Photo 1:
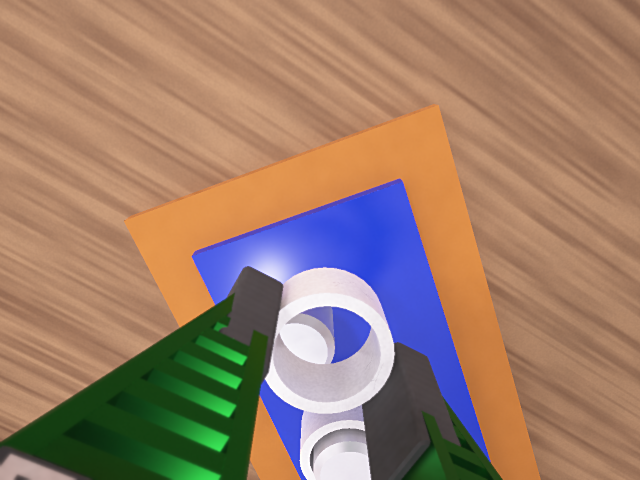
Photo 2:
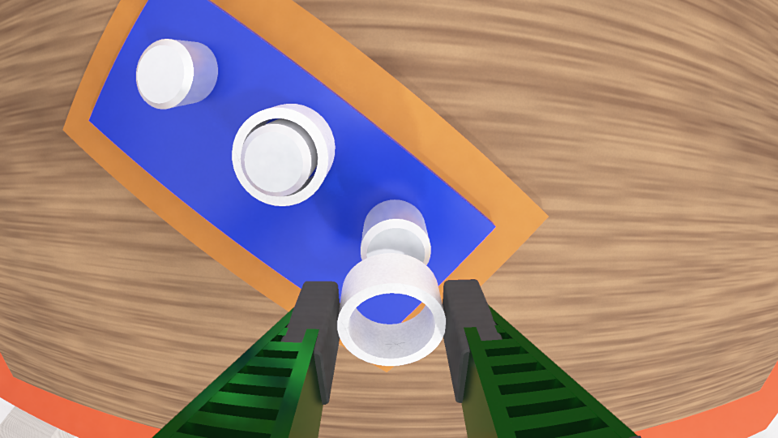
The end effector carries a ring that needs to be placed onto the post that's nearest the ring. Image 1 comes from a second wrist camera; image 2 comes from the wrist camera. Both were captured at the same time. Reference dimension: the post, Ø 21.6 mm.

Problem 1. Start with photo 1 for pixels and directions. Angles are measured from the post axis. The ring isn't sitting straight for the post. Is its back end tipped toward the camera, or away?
Toward
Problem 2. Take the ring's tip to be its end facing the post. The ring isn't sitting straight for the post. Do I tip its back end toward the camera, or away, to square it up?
Away
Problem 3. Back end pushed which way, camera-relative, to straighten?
Away from the camera.
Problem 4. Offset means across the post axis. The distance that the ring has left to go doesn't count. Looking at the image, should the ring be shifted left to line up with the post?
Yes
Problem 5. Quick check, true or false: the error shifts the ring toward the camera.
True
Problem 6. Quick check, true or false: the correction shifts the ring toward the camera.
False
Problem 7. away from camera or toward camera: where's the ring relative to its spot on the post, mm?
toward camera, 10.5 mm
